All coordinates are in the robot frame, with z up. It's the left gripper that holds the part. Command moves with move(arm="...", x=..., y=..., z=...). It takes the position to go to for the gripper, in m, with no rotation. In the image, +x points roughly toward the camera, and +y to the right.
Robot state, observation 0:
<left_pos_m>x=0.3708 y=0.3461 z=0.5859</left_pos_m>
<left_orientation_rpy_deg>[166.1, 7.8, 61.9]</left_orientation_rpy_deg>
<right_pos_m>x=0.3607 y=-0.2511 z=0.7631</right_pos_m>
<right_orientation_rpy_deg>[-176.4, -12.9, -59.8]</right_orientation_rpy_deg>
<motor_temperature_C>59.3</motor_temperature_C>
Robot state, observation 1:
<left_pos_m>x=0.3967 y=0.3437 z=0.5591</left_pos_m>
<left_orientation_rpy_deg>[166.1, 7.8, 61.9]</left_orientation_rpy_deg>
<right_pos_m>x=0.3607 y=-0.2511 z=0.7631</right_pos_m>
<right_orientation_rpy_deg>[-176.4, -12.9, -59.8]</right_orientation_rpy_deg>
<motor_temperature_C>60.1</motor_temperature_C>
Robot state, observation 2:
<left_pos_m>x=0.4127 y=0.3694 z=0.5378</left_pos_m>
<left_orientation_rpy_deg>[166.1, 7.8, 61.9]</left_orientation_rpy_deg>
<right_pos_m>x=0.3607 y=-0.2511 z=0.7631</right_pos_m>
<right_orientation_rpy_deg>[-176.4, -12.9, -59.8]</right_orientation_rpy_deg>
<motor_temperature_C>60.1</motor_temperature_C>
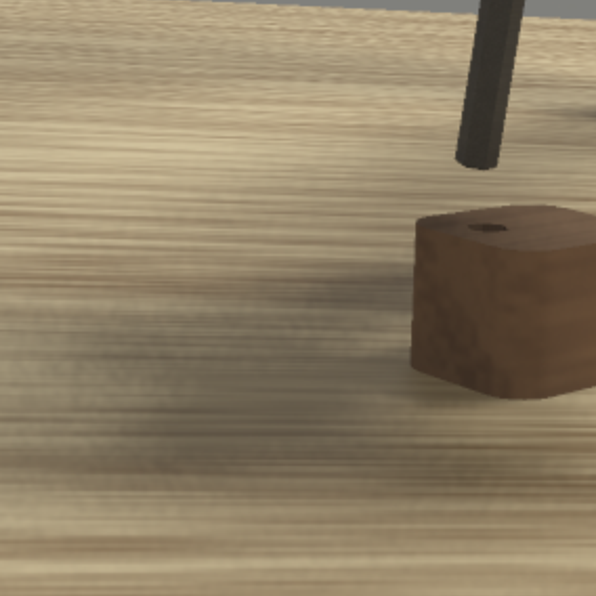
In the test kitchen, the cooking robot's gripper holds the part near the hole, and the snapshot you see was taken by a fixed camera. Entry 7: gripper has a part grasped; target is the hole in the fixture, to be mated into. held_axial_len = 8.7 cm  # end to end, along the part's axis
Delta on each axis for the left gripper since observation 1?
x=0.0160 y=0.0257 z=-0.0213
